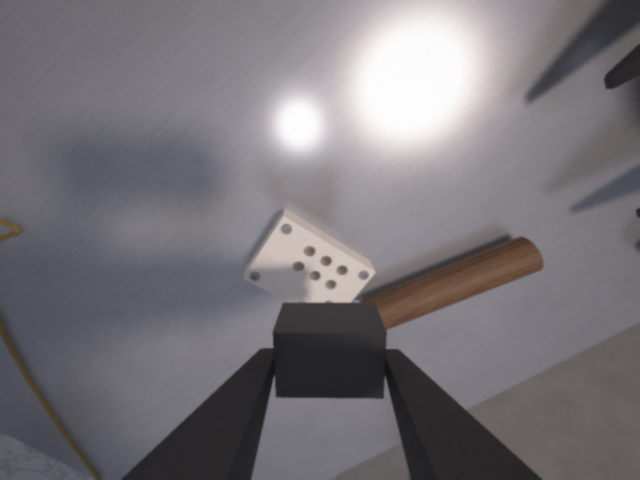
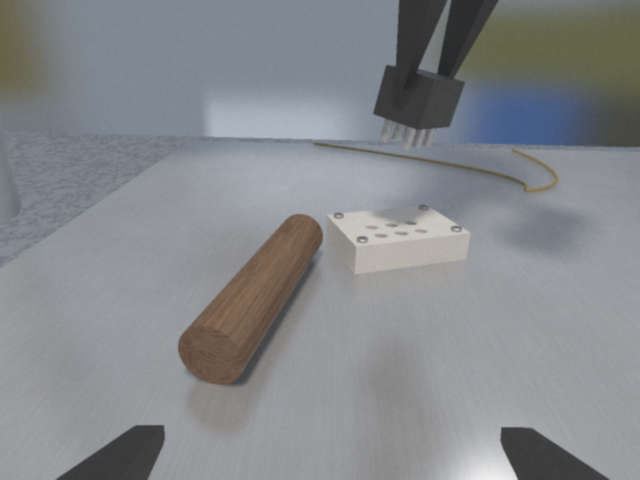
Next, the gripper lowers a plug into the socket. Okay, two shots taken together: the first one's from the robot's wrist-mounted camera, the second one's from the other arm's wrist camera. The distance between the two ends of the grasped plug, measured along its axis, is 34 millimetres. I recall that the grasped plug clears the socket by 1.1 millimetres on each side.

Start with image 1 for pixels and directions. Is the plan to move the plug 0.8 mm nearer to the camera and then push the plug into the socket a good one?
No. That move goes the wrong way. Tilt the plug's back end 3.8° to the right and 11.1° further from the camera, pivoting on its leading end. Turn it 34.6° clockwise, as seen from its back end. Shift the plug 0.8 mm further from the camera. Then push it straight in.
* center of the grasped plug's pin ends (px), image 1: (328, 317)
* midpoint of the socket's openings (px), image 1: (320, 269)
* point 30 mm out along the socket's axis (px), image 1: (324, 297)
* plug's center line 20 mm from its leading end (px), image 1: (329, 342)
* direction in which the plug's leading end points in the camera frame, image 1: [0.02, -0.21, 0.98]
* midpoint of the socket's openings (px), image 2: (396, 228)
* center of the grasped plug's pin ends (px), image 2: (405, 143)
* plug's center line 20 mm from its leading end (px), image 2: (418, 103)
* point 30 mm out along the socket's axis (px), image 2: (401, 175)
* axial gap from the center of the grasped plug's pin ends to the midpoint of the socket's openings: 47.3 mm
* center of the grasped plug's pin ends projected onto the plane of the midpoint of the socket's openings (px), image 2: (397, 229)
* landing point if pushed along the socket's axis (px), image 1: (321, 267)
